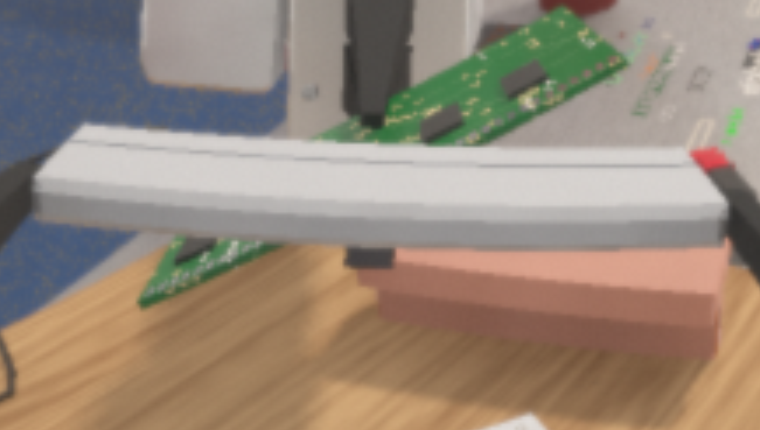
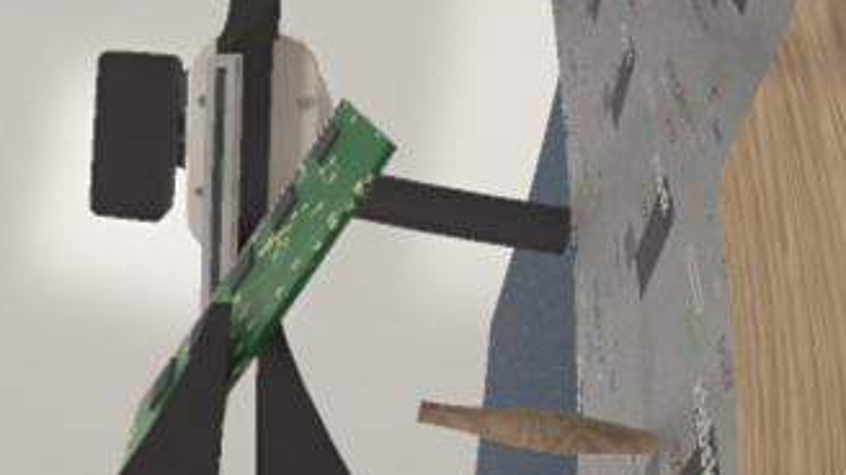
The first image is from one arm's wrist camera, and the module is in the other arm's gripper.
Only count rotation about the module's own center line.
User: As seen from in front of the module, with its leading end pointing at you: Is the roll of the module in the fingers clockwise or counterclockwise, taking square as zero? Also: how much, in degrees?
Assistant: 30° counterclockwise
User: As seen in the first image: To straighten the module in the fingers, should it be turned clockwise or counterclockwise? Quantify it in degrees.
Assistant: 30° clockwise
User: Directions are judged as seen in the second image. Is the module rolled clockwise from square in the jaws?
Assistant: yes
